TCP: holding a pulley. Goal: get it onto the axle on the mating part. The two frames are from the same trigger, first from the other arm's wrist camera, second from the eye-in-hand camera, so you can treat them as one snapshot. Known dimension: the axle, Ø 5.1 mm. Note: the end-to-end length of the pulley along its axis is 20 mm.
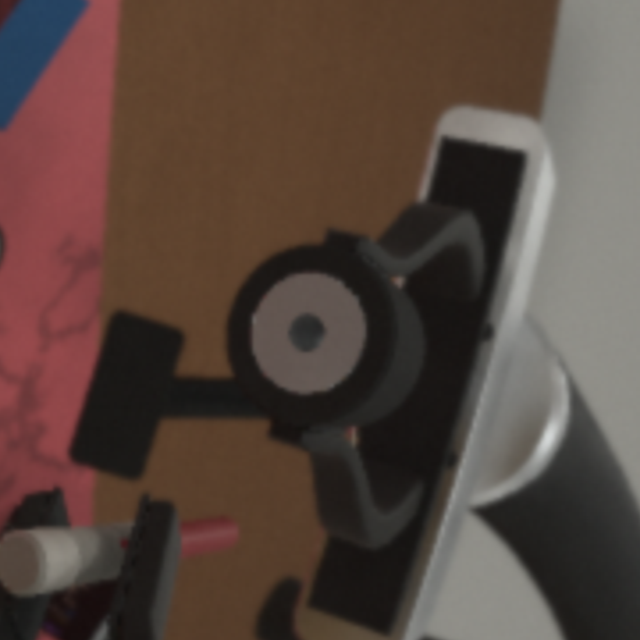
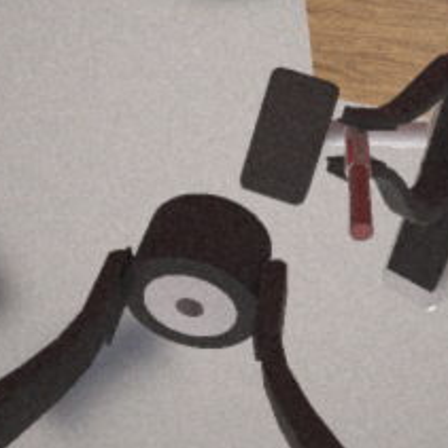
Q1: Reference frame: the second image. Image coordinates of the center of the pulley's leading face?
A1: (210, 240)
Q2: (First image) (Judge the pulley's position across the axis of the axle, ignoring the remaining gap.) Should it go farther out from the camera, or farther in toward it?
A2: Farther out from the camera, 11 mm.
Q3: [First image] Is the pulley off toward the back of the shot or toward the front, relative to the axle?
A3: Toward the front
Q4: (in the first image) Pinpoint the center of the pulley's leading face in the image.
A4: (306, 332)
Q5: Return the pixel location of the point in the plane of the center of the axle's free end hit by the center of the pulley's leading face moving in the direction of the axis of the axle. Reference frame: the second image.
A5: (210, 239)
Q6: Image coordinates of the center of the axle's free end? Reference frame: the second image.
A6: (361, 232)
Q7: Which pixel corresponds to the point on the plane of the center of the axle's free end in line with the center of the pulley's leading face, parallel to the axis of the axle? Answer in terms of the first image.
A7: (305, 332)
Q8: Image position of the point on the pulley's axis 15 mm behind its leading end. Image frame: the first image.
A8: (337, 343)
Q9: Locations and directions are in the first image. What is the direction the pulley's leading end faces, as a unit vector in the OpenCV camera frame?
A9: [-0.42, -0.14, -0.89]
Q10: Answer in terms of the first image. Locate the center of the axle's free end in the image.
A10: (223, 532)
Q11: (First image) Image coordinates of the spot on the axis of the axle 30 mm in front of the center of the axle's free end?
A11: (291, 520)
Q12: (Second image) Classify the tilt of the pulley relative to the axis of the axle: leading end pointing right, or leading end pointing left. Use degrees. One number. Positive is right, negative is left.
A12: 1
